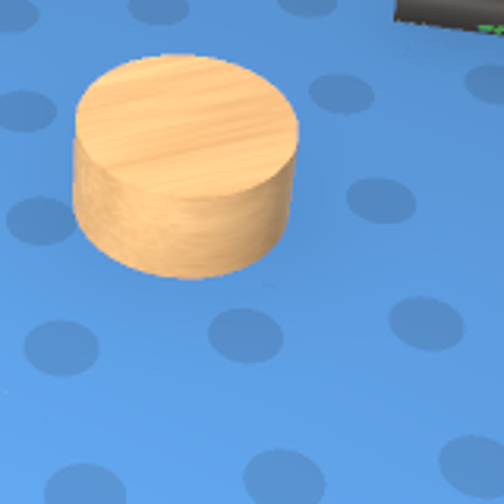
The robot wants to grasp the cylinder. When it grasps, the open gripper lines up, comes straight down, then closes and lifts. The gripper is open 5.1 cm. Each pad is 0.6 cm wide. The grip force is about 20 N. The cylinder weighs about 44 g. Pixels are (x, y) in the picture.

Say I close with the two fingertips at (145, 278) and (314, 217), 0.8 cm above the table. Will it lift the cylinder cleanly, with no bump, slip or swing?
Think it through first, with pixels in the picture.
Way in: clear.
The fingers overlap it by 2.0 cm from their tips.
They only catch its edge, so the first finger pushes it aside.
Answer: No
